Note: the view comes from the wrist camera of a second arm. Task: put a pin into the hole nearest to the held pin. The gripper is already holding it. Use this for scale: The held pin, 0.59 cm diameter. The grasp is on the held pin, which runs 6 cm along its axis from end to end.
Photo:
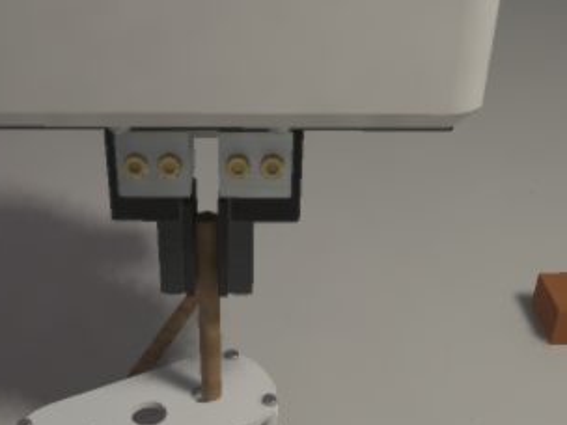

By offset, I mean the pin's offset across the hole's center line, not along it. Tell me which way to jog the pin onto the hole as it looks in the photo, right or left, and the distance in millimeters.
Left, 2.4 millimeters
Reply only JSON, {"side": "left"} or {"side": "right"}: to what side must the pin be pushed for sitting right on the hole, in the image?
{"side": "left"}
